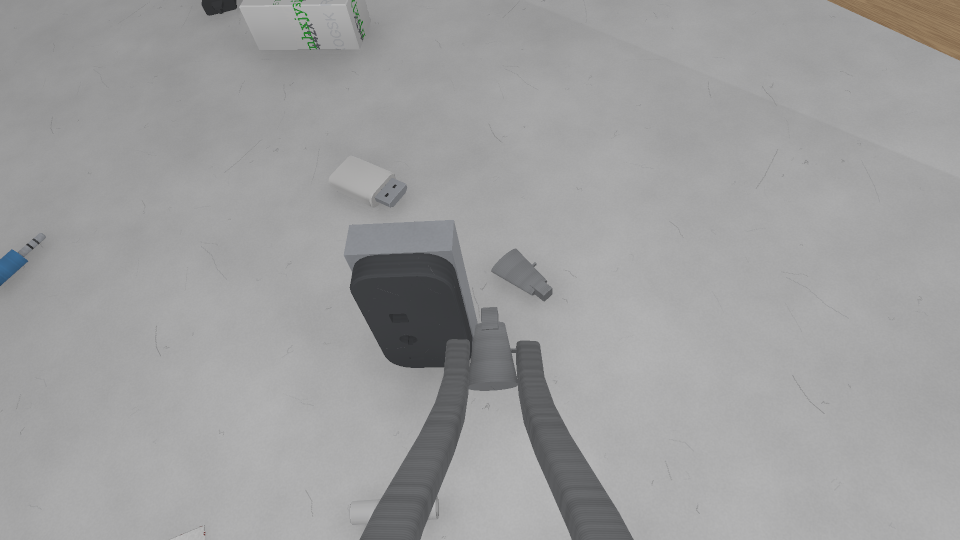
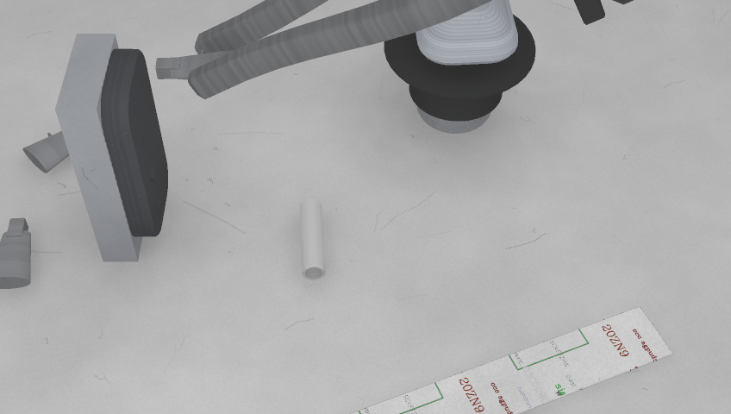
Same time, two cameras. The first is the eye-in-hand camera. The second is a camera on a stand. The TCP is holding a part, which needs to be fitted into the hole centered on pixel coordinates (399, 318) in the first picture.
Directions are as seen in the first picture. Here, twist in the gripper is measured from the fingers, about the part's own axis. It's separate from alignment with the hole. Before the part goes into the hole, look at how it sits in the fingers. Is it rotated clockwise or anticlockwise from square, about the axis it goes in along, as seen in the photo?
It's rotated anticlockwise from square.

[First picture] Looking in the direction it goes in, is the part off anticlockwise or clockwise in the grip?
anticlockwise

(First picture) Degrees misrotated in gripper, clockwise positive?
-7°

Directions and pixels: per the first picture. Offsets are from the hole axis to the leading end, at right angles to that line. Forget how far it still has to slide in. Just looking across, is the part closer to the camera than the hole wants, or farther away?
closer

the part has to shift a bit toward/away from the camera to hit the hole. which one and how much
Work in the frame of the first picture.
away, 9 mm

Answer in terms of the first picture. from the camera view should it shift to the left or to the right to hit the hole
to the left

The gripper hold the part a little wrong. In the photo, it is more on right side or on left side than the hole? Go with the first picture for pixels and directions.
Right side

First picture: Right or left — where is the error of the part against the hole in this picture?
Right

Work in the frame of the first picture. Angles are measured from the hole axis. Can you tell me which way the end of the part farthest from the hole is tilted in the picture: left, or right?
Right
